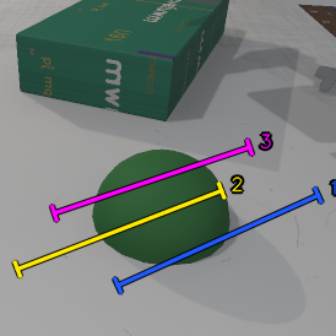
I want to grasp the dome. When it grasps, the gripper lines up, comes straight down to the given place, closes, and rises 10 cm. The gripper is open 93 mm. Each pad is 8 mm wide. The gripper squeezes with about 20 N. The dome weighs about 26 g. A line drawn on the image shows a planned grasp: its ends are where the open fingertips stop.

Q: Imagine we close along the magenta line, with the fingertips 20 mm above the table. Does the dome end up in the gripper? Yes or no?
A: No
